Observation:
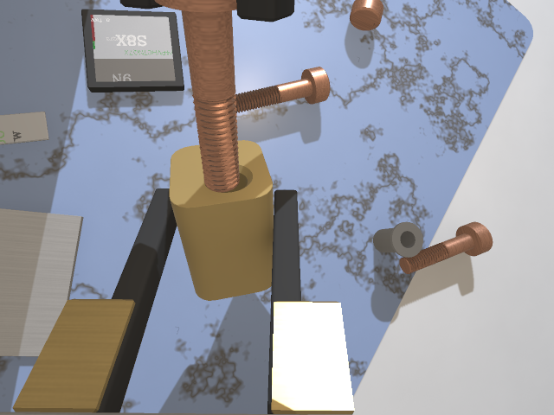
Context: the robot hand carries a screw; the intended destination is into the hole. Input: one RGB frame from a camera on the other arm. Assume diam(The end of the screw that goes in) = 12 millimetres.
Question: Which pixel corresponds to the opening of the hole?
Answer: (228, 177)

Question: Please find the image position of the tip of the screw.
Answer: (222, 181)

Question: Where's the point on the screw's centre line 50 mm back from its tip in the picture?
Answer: (208, 23)

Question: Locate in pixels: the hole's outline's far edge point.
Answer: (226, 167)

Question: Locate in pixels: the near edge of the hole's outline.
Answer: (229, 188)

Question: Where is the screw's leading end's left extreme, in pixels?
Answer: (205, 183)

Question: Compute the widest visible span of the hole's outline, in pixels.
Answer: 38 px

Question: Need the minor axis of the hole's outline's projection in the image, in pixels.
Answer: 22 px

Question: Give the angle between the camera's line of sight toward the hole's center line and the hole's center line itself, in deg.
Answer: 54.9 deg

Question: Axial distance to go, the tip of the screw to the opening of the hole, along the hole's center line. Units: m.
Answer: 0.0006 m

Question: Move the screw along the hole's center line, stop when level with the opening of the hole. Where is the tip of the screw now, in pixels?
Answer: (222, 183)

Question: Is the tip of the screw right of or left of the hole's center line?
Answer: Left

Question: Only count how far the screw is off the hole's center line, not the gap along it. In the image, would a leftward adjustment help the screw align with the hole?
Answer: No

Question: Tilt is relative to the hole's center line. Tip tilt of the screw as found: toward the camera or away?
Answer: As found, the tip is tilted 4.7° away from the camera.

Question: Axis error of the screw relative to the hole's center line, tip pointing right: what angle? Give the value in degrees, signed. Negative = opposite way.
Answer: -2.4

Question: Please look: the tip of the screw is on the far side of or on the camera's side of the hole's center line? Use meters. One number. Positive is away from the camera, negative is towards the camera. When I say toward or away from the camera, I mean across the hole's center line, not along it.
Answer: -0.0029

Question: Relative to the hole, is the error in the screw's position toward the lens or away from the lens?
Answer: Toward the lens
